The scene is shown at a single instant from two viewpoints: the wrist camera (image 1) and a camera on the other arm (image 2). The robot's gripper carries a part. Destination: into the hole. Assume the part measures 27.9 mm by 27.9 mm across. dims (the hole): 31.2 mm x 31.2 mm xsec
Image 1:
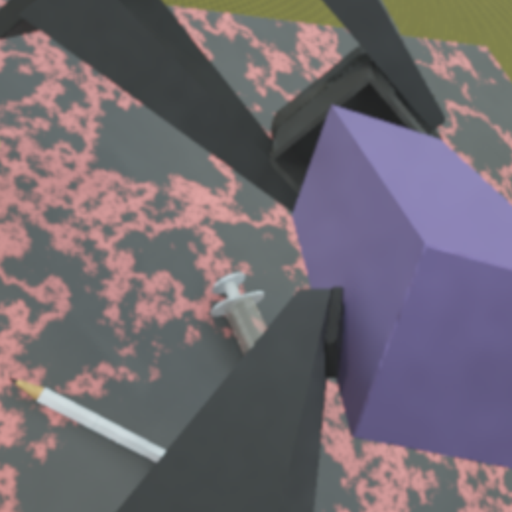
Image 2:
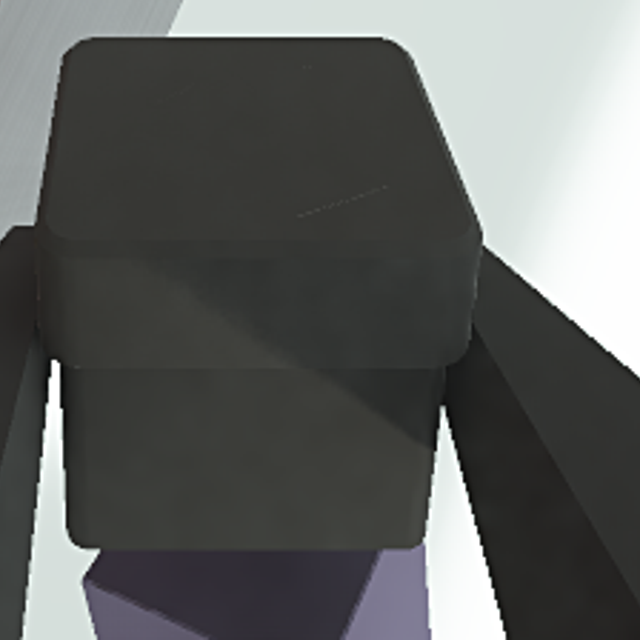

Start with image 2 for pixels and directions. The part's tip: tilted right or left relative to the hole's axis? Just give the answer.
left

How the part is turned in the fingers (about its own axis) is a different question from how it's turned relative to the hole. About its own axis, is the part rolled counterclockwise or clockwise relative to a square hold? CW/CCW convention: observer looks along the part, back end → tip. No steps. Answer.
clockwise

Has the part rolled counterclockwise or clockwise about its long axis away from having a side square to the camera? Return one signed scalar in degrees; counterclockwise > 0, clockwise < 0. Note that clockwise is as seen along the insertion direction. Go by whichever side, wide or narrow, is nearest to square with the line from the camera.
34

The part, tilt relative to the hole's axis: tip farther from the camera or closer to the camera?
closer

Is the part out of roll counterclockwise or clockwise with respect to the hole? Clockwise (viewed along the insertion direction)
counterclockwise

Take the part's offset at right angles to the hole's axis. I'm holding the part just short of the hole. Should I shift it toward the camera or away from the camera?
I should shift it away from the camera.

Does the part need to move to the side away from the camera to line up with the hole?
Yes

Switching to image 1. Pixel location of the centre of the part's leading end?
(367, 177)

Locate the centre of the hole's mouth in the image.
(361, 166)

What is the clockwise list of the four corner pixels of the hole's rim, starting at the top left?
(273, 159), (369, 82), (446, 172), (352, 246)

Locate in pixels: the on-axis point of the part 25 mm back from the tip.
(389, 212)

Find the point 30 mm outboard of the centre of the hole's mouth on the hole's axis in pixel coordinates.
(366, 213)

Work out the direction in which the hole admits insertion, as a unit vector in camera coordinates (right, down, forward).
[-0.09, -0.26, 0.96]

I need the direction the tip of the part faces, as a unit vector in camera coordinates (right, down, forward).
[-0.22, -0.20, 0.95]

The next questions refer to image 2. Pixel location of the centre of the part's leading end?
(254, 519)

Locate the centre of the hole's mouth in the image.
(236, 410)

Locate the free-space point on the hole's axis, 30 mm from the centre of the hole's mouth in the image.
(230, 606)

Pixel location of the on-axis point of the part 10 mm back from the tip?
(264, 579)

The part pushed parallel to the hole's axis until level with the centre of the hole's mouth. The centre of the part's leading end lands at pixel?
(258, 420)

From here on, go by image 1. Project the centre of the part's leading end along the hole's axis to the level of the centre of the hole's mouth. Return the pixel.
(364, 157)
